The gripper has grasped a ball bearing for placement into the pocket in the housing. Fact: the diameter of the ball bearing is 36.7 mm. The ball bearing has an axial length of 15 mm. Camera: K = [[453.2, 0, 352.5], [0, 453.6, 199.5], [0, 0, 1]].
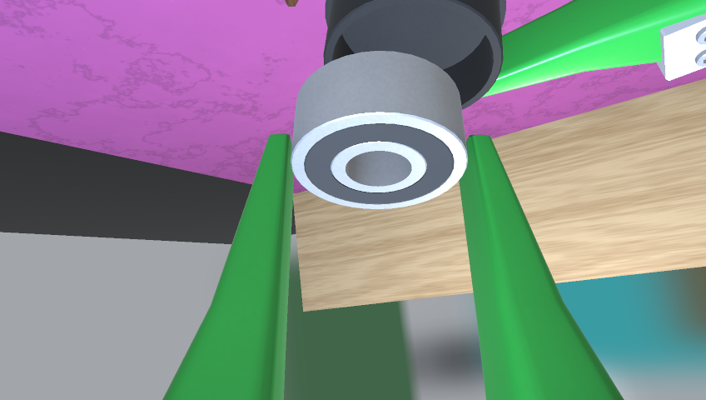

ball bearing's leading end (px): [377, 113]
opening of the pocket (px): [410, 69]
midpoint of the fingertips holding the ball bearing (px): [378, 148]
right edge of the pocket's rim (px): [491, 72]
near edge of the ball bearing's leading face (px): [378, 50]
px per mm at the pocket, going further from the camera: 3.0
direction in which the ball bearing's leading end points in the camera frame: [0.01, -0.88, 0.48]
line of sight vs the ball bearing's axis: 51 degrees
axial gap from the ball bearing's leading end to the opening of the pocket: 13.1 mm
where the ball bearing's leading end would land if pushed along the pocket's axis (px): [381, 68]
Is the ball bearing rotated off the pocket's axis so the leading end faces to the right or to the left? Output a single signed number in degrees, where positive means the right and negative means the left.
-4
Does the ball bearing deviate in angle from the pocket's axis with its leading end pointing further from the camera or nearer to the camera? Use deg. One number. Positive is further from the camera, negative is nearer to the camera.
2
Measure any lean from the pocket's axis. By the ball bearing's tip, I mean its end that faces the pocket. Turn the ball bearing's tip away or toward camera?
toward
